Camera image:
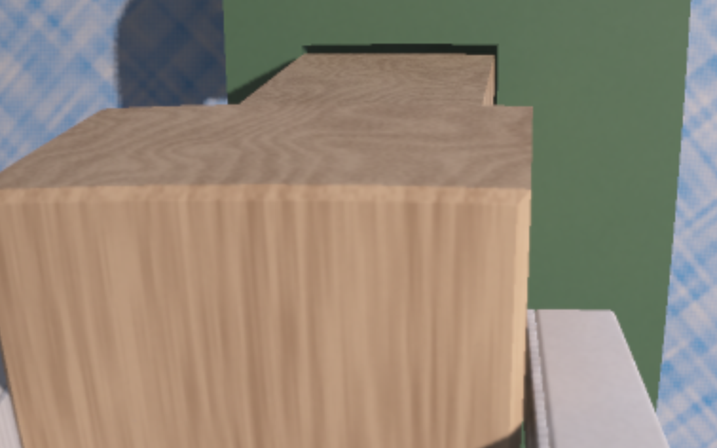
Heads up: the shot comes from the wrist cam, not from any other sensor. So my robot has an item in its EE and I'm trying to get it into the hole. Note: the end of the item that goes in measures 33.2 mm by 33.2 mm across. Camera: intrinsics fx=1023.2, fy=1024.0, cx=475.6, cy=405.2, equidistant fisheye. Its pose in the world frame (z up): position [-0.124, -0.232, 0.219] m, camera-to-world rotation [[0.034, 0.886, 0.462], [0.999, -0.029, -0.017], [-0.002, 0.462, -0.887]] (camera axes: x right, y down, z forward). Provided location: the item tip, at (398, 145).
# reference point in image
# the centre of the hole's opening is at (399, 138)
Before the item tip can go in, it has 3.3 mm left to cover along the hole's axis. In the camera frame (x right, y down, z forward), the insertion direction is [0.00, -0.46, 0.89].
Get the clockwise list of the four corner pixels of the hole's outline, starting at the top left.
(301, 45), (498, 44), (494, 230), (308, 229)

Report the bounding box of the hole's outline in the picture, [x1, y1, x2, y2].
[301, 44, 498, 230]

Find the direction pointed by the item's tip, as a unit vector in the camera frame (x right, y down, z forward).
[0.06, -0.48, 0.87]

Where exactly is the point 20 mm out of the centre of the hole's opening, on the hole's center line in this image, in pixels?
(391, 165)

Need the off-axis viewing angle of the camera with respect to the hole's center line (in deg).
13°

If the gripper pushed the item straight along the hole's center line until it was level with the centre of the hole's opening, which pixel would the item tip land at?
(400, 141)

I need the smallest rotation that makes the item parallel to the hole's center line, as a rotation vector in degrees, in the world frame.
[-3, -1, 0]

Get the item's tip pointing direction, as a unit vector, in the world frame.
[-0.02, 0.06, -1.00]

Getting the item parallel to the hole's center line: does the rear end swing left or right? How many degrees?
right, 3°

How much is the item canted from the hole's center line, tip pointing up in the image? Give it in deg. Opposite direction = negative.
1
